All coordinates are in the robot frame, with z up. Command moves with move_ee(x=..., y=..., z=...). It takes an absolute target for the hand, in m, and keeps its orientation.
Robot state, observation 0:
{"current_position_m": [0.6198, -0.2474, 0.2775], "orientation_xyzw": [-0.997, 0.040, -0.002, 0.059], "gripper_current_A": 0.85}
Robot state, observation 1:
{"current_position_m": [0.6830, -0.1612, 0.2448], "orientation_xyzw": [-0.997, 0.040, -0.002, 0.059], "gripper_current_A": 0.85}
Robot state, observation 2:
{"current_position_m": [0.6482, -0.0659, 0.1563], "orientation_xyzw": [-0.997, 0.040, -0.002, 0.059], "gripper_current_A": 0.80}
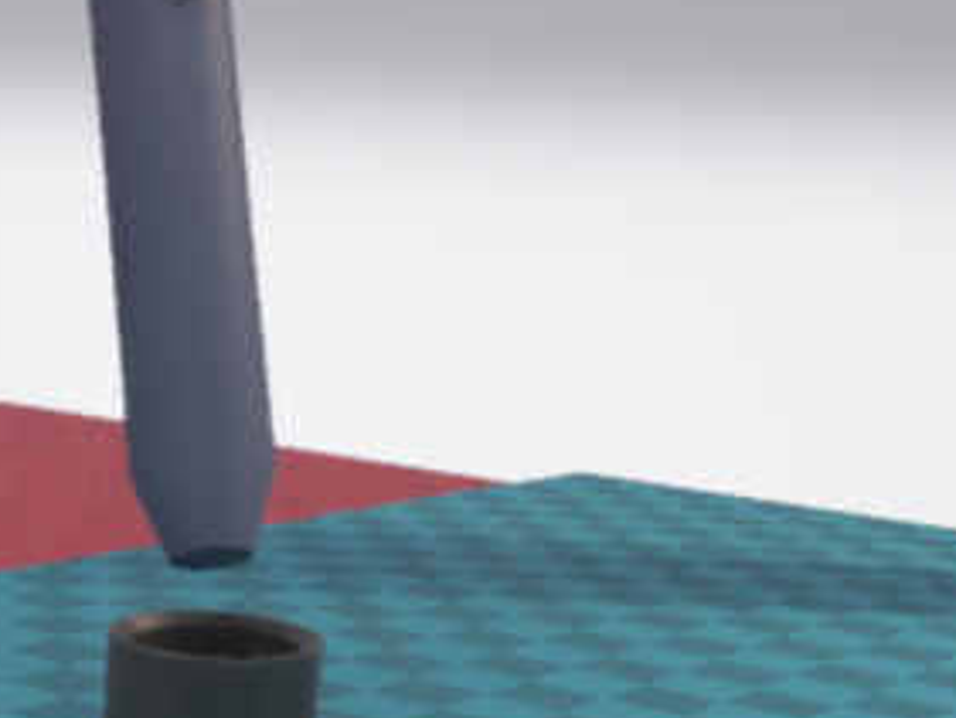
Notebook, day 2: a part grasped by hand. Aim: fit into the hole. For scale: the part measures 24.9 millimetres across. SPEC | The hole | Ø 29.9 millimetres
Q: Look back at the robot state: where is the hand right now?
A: [0.6482, -0.0659, 0.1563]
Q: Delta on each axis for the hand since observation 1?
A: [-0.0348, 0.0953, -0.0885]
